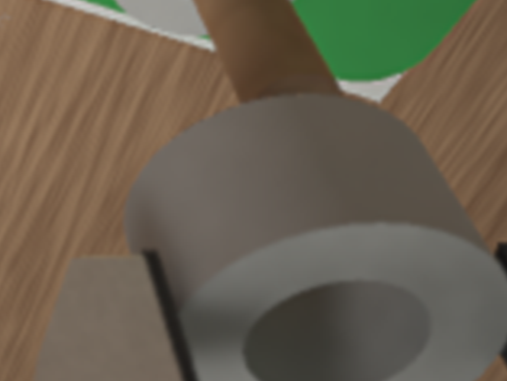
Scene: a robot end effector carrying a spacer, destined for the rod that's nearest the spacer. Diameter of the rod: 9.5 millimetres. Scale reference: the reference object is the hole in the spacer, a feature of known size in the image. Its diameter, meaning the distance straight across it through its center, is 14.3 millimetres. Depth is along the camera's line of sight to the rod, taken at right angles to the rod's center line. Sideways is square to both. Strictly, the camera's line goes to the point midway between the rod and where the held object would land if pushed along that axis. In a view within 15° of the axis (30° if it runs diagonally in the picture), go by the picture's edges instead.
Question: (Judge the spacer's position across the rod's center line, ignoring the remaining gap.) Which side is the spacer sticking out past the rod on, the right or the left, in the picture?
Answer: left

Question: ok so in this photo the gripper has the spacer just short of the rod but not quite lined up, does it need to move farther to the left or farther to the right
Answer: farther to the right

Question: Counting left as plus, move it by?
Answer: -5.5 mm

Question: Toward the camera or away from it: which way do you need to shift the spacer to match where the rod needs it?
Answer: Away
